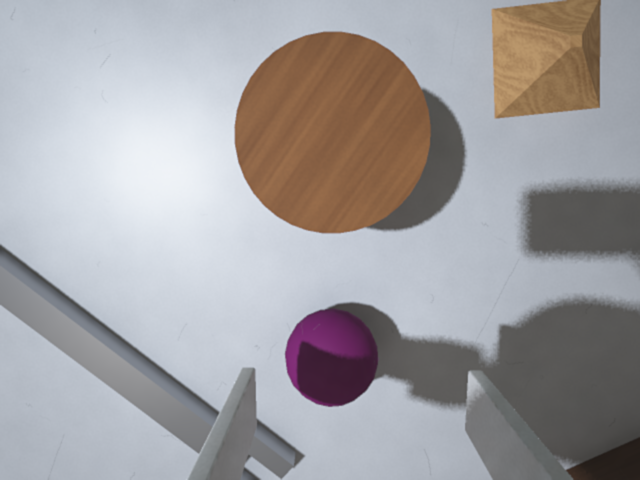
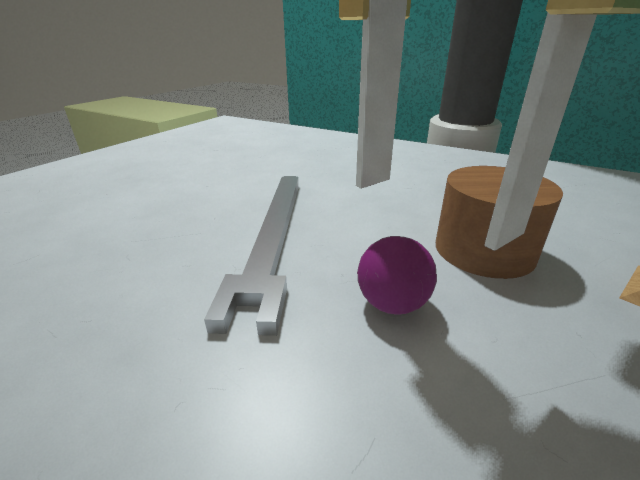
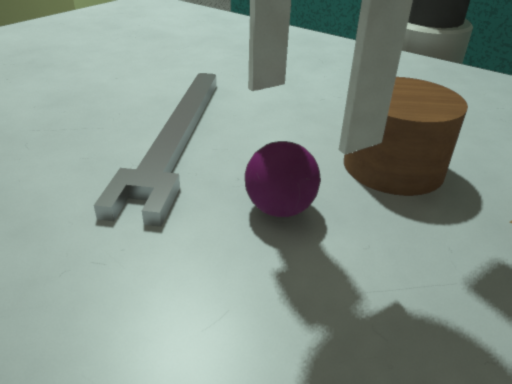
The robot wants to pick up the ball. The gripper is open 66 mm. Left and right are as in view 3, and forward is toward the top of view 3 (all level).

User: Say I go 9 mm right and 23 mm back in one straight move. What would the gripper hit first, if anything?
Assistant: Nothing
